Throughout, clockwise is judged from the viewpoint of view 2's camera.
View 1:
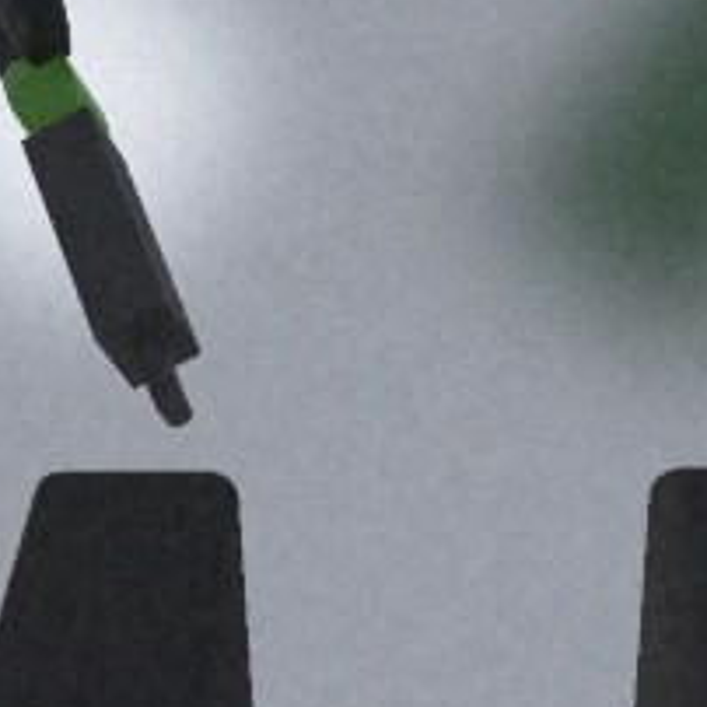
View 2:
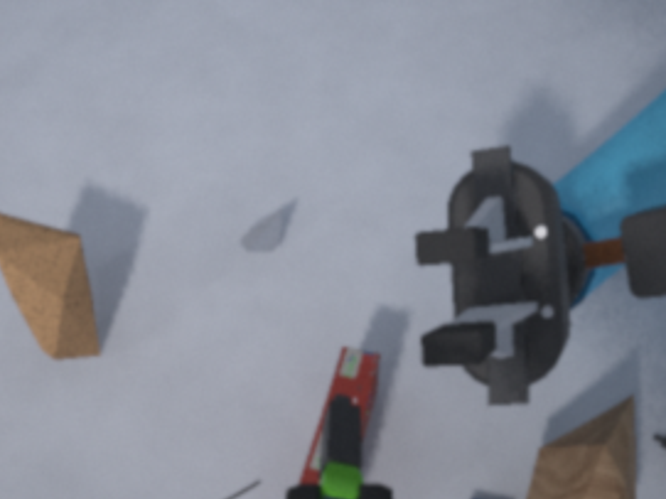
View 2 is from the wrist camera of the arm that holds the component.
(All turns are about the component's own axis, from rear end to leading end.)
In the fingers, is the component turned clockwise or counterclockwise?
clockwise
